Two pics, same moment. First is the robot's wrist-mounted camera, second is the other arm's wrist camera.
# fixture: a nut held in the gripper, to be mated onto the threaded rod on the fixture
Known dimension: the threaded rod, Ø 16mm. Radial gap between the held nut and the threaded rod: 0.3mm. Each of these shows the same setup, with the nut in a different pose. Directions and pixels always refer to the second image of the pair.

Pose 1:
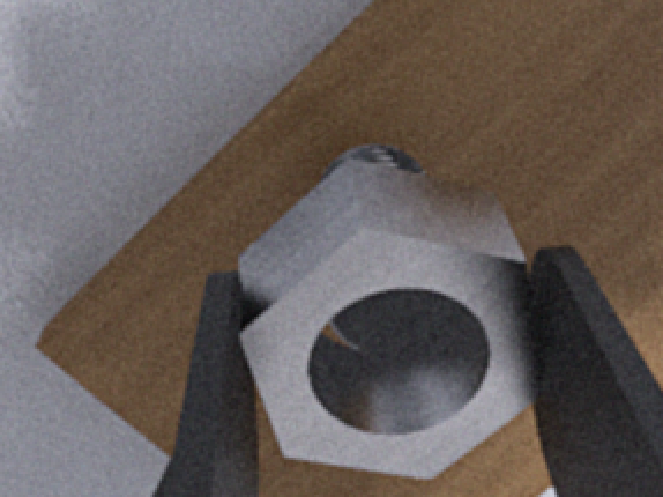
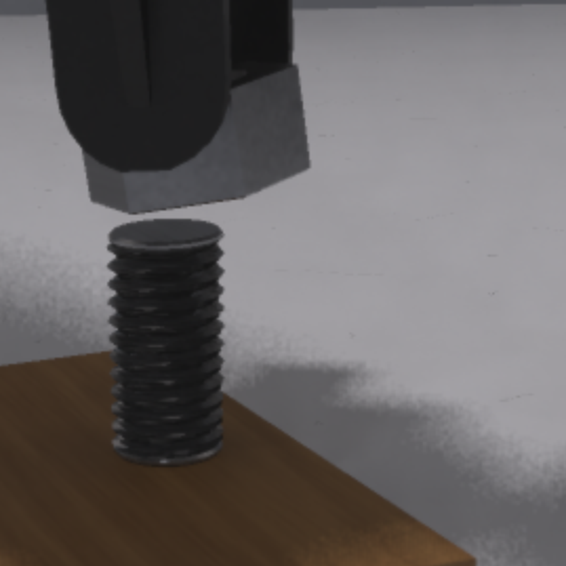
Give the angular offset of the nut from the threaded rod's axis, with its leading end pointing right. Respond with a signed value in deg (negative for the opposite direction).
8
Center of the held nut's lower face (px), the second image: (198, 186)
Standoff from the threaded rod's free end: 0.56 cm

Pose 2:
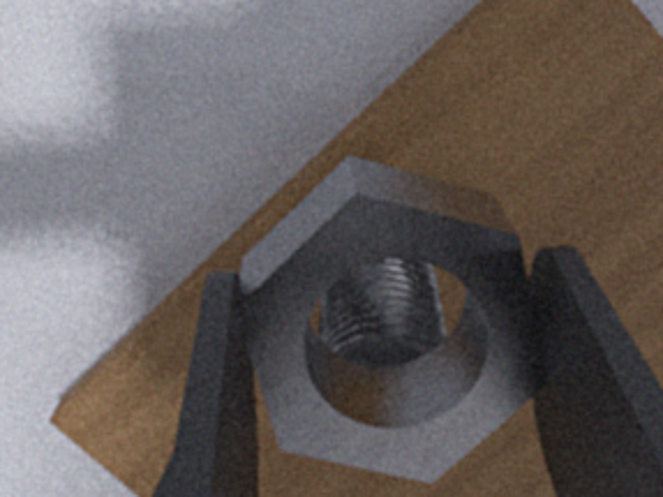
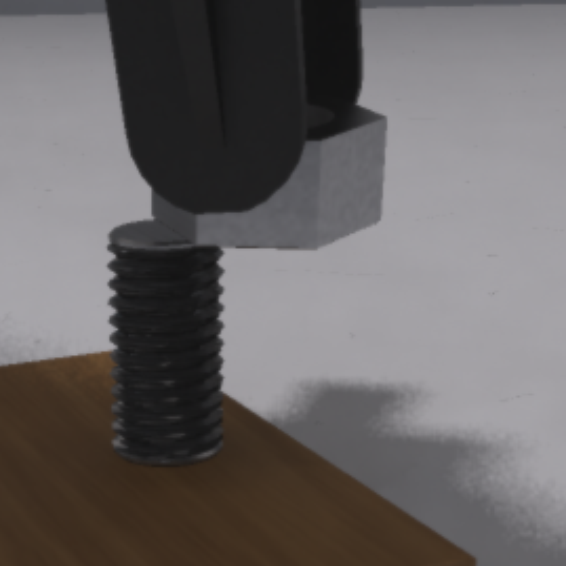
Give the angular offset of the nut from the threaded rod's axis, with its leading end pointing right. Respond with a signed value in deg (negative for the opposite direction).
-1
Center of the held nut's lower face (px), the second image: (264, 220)
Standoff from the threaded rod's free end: 0.19 cm

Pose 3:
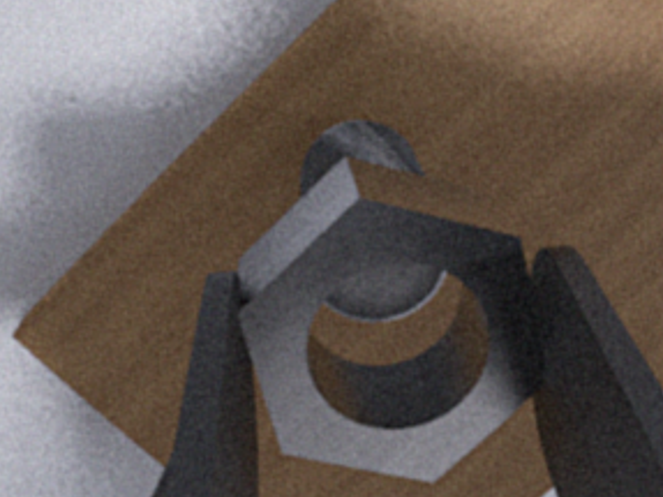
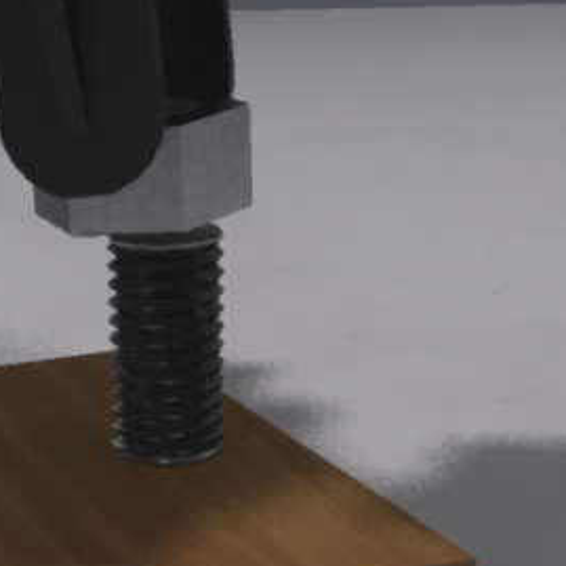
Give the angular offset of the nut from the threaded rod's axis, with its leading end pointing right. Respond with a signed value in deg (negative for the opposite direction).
2
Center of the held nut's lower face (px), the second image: (142, 211)
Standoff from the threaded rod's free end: 0.24 cm
